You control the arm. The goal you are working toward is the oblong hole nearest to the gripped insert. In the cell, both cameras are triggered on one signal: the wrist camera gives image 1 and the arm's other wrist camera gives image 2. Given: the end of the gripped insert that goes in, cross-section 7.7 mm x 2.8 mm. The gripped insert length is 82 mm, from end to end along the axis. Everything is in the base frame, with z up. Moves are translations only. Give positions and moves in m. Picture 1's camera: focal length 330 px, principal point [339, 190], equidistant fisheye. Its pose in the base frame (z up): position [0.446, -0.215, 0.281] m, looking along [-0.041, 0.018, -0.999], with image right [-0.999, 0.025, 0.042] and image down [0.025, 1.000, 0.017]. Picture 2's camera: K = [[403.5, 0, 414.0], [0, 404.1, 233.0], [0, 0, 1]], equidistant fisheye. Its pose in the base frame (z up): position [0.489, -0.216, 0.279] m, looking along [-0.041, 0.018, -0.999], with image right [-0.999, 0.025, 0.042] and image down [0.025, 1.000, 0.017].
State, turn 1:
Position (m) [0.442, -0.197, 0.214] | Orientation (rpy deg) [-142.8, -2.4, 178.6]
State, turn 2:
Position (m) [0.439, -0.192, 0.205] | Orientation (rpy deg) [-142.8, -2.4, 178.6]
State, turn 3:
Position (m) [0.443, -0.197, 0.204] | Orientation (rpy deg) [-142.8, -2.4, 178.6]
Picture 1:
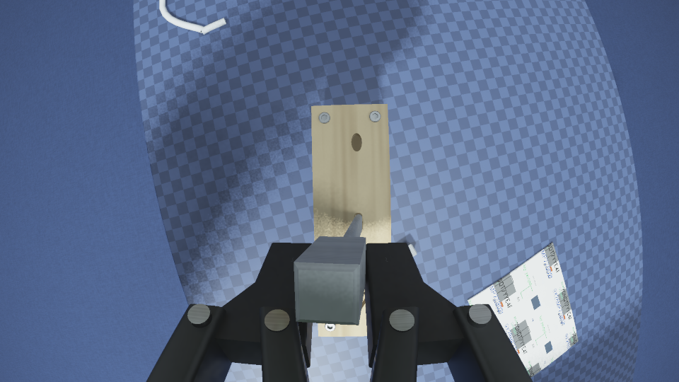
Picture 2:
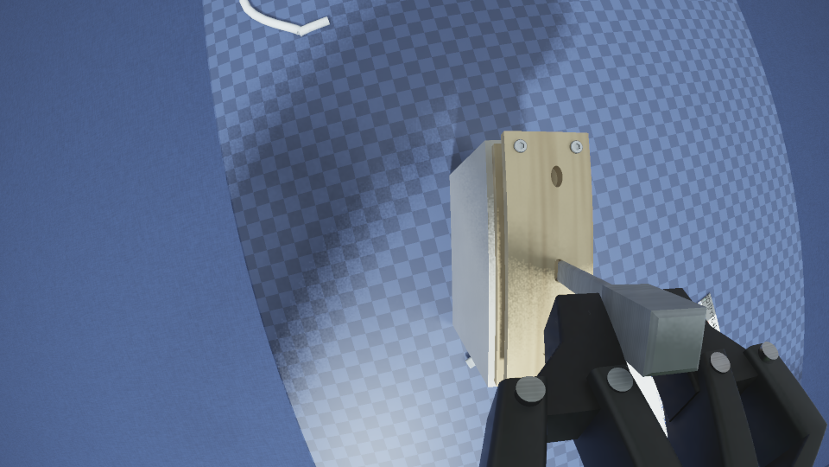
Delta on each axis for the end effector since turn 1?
[0.001, 0.000, -0.010]
